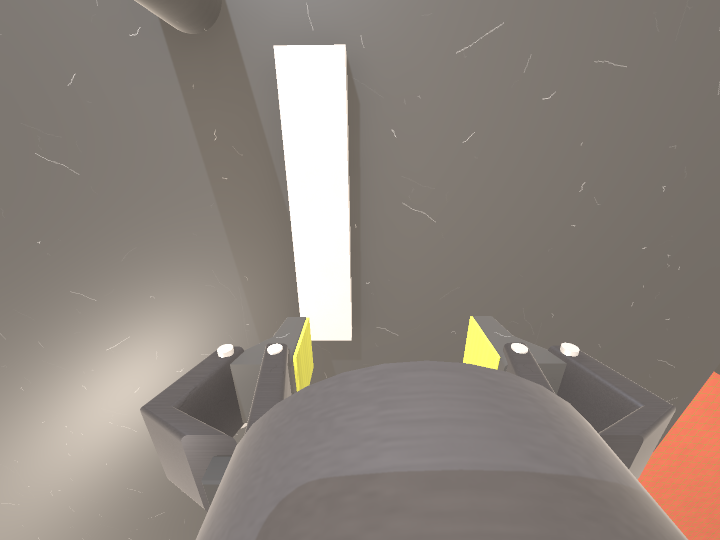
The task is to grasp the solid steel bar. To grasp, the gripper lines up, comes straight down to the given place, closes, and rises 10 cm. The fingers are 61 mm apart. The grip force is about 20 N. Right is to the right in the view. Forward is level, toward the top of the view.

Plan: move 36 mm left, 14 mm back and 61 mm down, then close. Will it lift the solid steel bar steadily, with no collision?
No

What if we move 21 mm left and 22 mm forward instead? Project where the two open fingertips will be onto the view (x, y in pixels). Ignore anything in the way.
(250, 292) and (416, 291)

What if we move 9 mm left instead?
(289, 342) and (443, 342)

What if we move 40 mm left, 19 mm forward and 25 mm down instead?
(229, 274) and (364, 273)

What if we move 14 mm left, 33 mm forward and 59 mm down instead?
(300, 225) and (412, 224)

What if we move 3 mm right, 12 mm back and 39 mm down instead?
(329, 317) and (443, 317)

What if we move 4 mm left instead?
(300, 342) and (454, 342)

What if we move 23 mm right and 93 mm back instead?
(367, 492) and (485, 492)
